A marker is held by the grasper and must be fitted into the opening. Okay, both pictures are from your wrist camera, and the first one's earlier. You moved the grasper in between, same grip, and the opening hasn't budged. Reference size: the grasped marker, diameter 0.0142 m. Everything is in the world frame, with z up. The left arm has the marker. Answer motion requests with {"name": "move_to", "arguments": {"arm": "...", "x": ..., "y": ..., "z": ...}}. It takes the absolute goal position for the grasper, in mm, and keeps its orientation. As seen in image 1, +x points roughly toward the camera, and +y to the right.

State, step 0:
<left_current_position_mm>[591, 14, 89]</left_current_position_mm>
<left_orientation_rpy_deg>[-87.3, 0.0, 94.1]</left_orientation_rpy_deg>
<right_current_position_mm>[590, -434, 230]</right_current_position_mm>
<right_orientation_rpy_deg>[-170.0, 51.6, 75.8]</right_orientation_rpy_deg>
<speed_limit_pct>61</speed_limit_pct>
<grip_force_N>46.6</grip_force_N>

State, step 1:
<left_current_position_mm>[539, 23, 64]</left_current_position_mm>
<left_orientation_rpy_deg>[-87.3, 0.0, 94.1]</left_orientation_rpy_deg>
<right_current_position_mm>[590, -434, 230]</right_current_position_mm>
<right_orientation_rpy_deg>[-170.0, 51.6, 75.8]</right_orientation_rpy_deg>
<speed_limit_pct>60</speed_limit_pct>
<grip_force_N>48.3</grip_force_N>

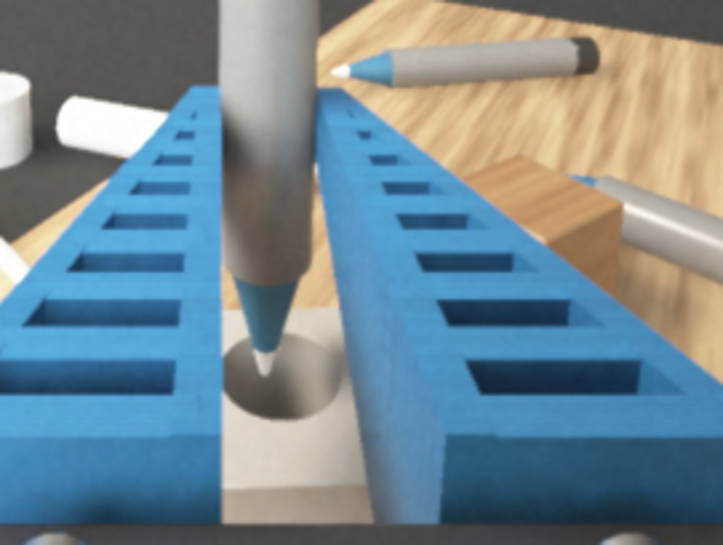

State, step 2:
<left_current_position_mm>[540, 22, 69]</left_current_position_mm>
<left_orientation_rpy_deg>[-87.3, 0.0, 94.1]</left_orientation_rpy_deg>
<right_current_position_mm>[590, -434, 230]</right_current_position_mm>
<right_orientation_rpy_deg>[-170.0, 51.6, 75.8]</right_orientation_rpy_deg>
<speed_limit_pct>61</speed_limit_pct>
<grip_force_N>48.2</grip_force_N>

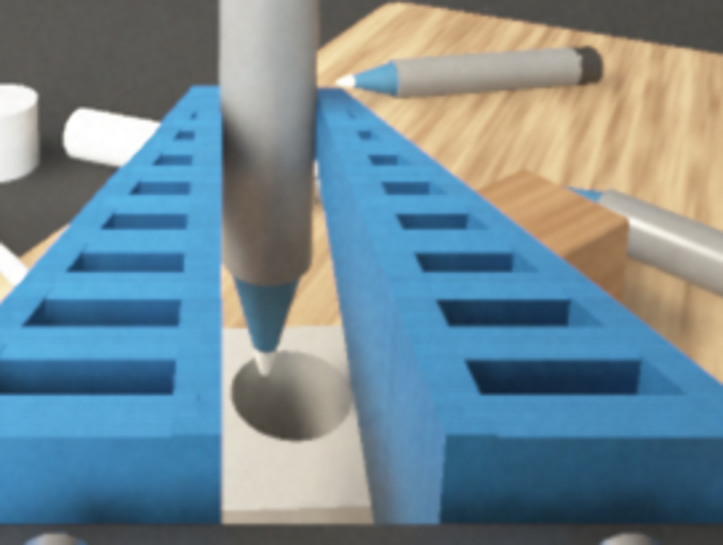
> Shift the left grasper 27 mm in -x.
{"name": "move_to", "arguments": {"arm": "left", "x": 513, "y": 22, "z": 69}}
